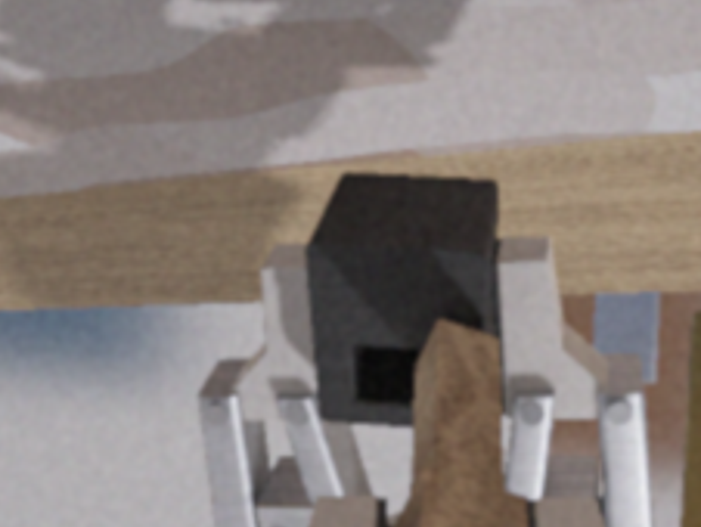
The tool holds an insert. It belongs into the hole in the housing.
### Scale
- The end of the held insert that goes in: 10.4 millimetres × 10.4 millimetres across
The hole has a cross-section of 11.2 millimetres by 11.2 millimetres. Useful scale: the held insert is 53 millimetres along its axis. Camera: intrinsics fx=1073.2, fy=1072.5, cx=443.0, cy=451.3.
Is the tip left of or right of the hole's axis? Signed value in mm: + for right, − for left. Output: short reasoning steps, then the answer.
Tip at [457, 352], hole at [386, 376]
Gap along the axis ≈ 1.0 mm
Pushed straight in, it lands at [458, 348]
Its miss has a component of 62.9 px right
Scale that way ≈ 6.16 px/mm
Offset = 62.9 / 6.16 = 10.2 mm
Answer: 10.2
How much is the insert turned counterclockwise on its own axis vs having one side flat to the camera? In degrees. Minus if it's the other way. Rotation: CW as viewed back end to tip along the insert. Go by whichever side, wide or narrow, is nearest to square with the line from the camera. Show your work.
Across its tip, its midline runs from [429, 343] to [484, 361]
Square to the camera, that would run from [427, 352] to [487, 352]
So it's rolled about 21° clockwise
Answer: -21
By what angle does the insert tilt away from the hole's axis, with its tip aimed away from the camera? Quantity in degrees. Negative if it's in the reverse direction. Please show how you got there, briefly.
Tip at [457, 352]
30 mm back along its center line: [456, 481]
If it were straight, that would be at [433, 468]
The difference has a component of 8.5 px away from the camera
At about 5.6 px/mm, that's 8.5 / 5.6 = 1.5 mm
Its back end leans asin(1.5 / 30) = 3° that way, so its tip points towards the camera
Answer: -3
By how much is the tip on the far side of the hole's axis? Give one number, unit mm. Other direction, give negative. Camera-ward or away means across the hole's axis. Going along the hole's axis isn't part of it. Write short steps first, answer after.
Tip at [457, 352], hole at [386, 376]
Gap along the axis ≈ 1.0 mm
Pushed straight in, it lands at [458, 348]
Its miss has a component of 44.8 px towards the camera
Scale that way ≈ 5.12 px/mm
Offset = 44.8 / 5.12 = 8.8 mm
Answer: -8.8
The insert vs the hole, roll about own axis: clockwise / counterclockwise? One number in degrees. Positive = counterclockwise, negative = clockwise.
-21
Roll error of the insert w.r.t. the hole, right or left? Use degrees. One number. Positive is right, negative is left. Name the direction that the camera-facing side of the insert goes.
21
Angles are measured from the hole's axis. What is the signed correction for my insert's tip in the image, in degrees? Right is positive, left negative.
7°
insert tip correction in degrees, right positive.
7
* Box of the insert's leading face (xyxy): [419, 320, 496, 382]
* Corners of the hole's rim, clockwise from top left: [351, 346], [419, 350], [420, 406], [354, 402]
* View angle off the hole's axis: 35°
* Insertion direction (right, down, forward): [0.12, -0.61, 0.79]
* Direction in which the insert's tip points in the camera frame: [0.02, -0.67, 0.74]
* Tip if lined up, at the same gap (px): [385, 380]
